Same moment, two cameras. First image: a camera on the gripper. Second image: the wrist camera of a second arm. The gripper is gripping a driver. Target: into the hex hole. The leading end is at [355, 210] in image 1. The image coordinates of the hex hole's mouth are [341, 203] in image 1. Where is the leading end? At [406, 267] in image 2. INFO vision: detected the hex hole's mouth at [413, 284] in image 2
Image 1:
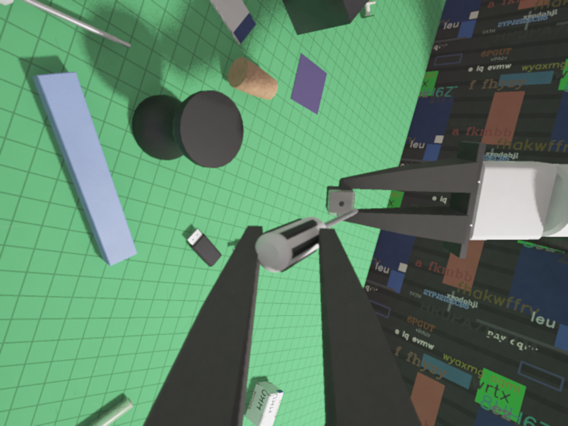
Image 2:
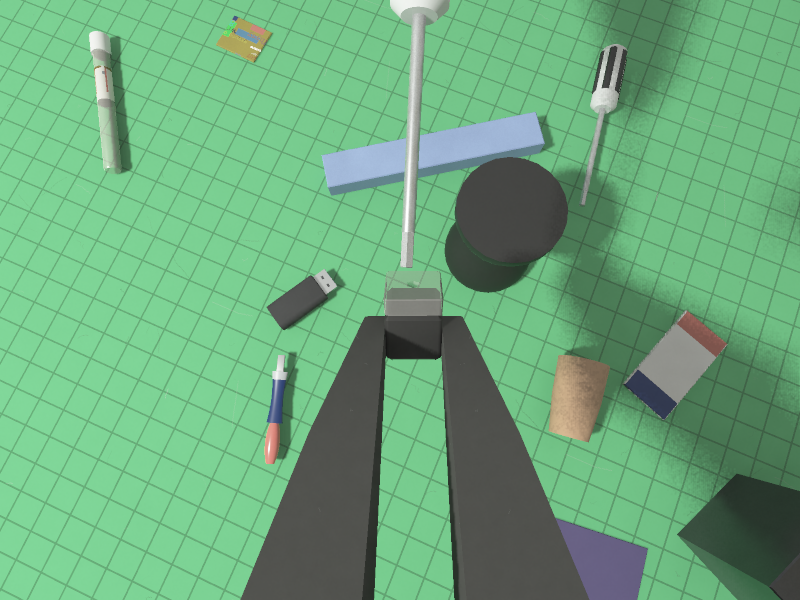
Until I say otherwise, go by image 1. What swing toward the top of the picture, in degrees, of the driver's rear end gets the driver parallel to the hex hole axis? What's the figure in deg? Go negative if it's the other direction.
-4
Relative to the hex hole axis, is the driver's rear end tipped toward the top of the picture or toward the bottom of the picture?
up
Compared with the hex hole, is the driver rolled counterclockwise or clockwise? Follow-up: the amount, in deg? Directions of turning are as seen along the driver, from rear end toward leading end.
Hard to tell from this view: somewhere between 31 degrees clockwise and 7 degrees counterclockwise. I'd look again from closer, or from another side.
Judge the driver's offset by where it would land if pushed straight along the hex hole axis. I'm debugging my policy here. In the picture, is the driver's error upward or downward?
Downward
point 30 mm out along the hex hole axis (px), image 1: [348, 214]
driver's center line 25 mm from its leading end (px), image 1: [343, 216]
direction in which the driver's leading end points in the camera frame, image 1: [0.49, -0.16, 0.86]
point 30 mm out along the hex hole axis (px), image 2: [413, 190]
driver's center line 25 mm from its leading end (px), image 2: [411, 178]
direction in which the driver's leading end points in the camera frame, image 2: [-0.05, 1.00, 0.08]
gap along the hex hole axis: 10.3 mm
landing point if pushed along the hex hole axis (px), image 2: [406, 298]
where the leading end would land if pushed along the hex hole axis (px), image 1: [353, 206]
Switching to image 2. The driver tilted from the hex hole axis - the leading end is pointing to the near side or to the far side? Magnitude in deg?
near side, 28 degrees
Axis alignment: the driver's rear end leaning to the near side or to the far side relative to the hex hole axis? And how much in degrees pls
far side, 28 degrees
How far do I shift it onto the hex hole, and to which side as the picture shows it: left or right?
2.0 mm to the right
